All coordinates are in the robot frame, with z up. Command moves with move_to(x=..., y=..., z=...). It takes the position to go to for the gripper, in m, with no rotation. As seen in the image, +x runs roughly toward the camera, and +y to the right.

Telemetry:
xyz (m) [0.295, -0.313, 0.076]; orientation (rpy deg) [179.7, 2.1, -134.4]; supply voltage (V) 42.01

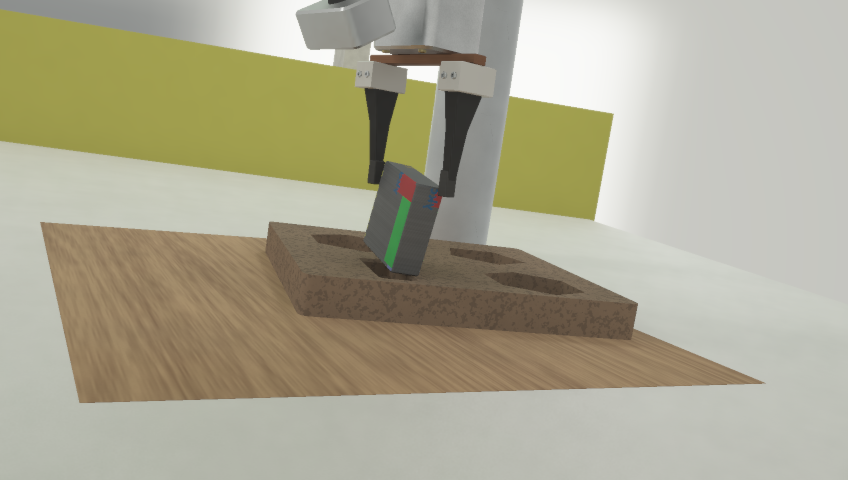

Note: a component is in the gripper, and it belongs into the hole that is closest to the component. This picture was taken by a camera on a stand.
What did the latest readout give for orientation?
[179.7, 2.1, -134.4]
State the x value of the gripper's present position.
0.295
